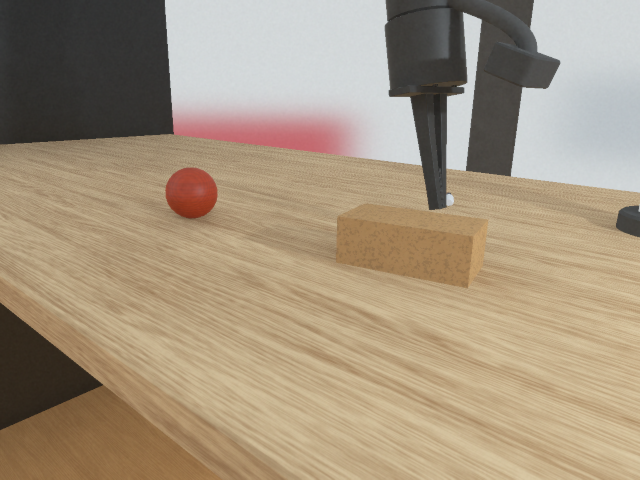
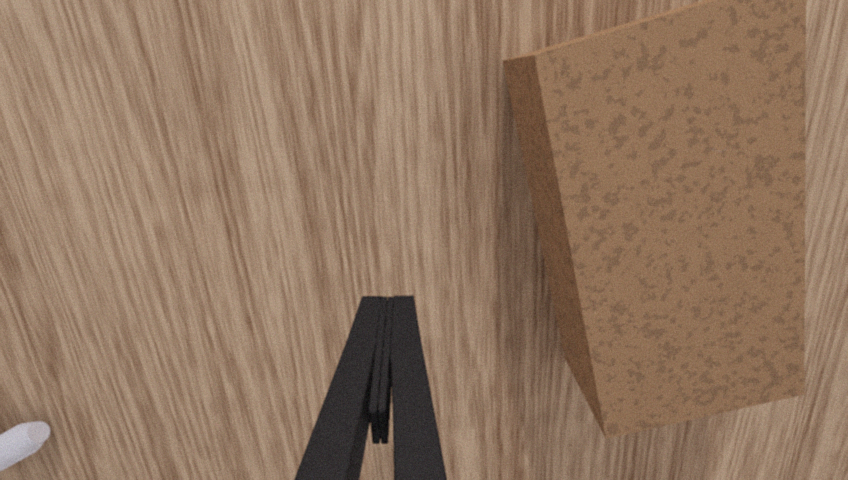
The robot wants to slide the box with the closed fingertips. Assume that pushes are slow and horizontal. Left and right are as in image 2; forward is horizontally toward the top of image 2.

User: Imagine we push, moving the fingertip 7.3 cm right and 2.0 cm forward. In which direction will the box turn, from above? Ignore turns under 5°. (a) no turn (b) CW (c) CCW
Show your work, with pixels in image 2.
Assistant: The push goes from [388, 311] to [653, 246].
In image 2, it goes mostly right.
The center of mass is at [649, 223]. Projected to the push's height, it's at [670, 237].
The push's line passes through the center of mass.
Pushing right, through the center of mass, slides it with almost no turn.
Answer: a
